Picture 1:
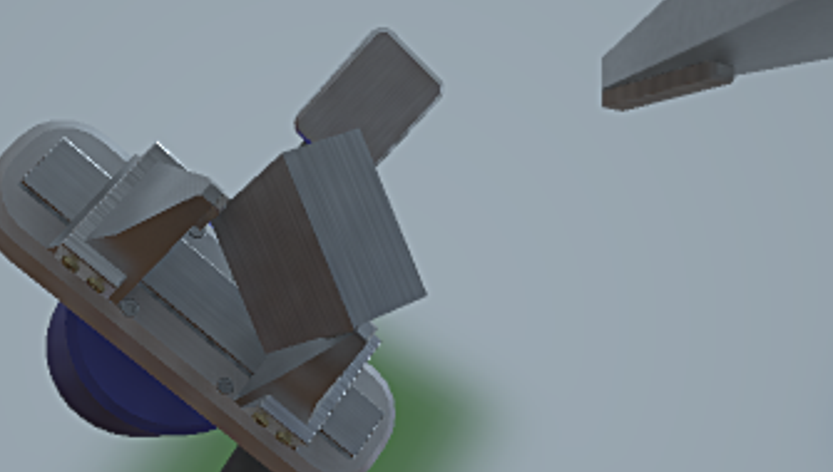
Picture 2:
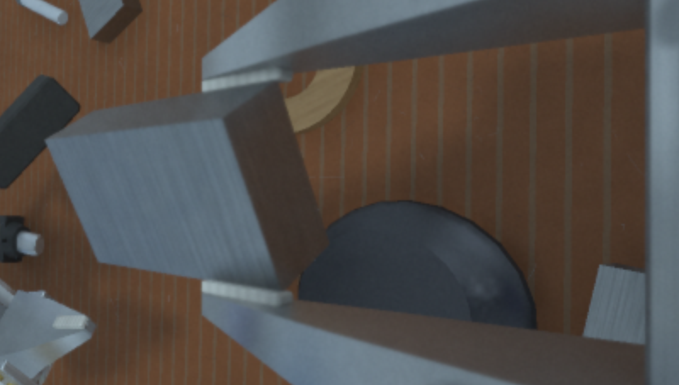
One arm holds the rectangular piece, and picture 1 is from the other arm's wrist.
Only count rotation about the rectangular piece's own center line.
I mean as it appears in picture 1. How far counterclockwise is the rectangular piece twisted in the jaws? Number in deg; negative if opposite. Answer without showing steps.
-28
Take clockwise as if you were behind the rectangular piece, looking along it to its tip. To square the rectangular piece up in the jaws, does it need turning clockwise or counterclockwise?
clockwise
